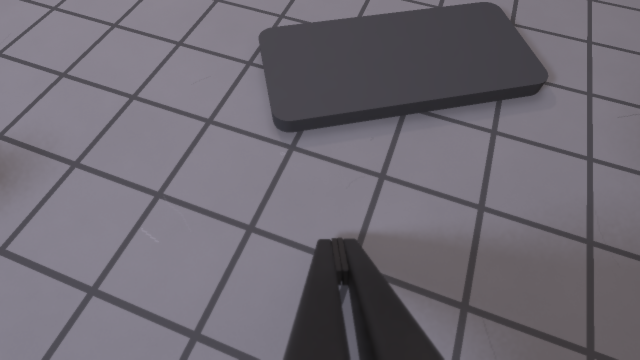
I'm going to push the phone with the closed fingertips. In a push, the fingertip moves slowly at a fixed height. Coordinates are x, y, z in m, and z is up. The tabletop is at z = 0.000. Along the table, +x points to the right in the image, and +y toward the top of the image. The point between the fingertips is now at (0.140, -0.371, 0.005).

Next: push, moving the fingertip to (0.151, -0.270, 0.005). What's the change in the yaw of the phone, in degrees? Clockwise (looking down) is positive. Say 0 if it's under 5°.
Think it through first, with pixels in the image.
The push goes from (336, 244) to (353, 72).
In the image, it goes mostly up.
The center of mass is at (397, 60).
The push's line passes left of the center of mass.
Pushing up, left of the center of mass, turns it clockwise.
Answer: 17

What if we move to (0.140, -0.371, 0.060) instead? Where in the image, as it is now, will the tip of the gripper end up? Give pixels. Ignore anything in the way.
(346, 175)

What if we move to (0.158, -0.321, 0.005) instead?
(371, 146)

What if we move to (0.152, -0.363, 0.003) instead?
(364, 228)
